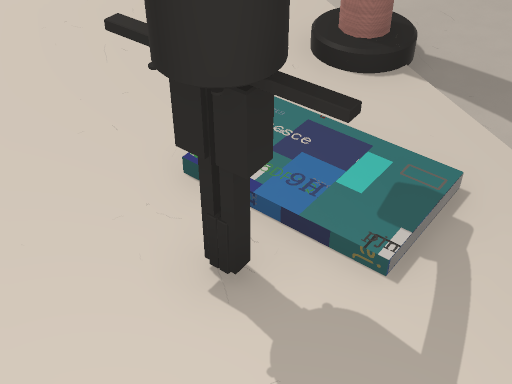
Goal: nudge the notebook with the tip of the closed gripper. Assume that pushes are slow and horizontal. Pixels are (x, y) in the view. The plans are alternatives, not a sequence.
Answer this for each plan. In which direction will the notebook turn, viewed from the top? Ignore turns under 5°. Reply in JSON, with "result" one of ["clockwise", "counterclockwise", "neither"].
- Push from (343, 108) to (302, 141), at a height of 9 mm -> {"result": "counterclockwise"}
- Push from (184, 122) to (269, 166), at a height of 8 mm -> {"result": "counterclockwise"}
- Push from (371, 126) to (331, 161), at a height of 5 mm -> {"result": "neither"}
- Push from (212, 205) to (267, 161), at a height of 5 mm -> {"result": "clockwise"}
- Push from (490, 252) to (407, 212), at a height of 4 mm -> {"result": "neither"}
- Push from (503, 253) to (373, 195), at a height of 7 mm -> {"result": "neither"}
